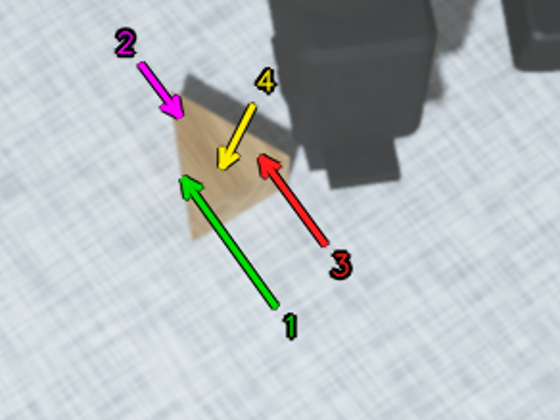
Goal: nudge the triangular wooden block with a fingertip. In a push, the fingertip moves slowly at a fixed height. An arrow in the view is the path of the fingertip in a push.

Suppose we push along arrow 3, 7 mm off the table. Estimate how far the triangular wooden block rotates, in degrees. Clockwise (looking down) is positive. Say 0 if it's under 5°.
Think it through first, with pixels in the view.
The push goes from (324, 243) to (262, 158).
In the view, it goes mostly up.
The center of mass is at (217, 168). Projected to the push's height, it's at (216, 173).
The push's line passes right of the center of mass.
Pushing up, right of the center of mass, turns it counterclockwise.
Answer: -38
